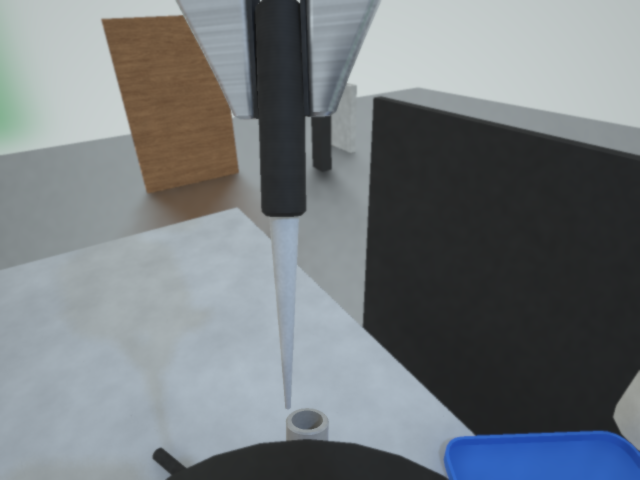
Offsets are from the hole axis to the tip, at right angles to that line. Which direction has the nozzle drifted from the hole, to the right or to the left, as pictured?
It has drifted to the left.
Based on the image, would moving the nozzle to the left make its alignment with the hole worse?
Yes
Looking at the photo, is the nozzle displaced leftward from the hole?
Yes
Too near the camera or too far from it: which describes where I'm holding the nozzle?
Too near the camera.
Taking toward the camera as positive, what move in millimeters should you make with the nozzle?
-4.9 mm
